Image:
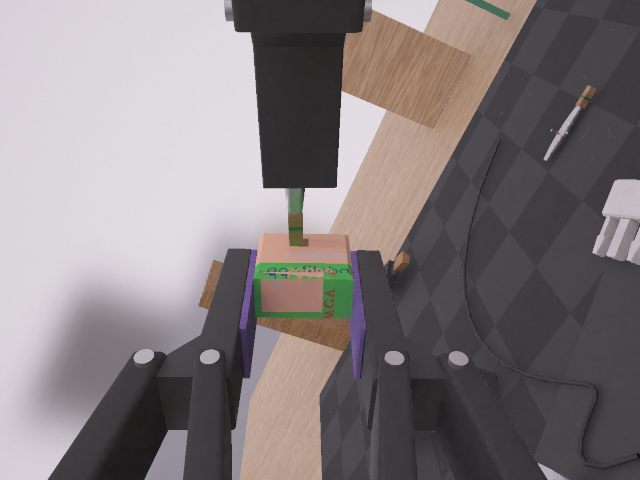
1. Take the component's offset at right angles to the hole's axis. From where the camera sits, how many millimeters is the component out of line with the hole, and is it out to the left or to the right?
1.7 mm, to the left
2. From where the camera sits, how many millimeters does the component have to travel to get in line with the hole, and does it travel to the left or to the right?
1.7 mm, to the right
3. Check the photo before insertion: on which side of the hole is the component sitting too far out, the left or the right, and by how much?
The left, 1.7 mm
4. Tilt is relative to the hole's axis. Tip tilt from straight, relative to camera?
8° away from the camera.
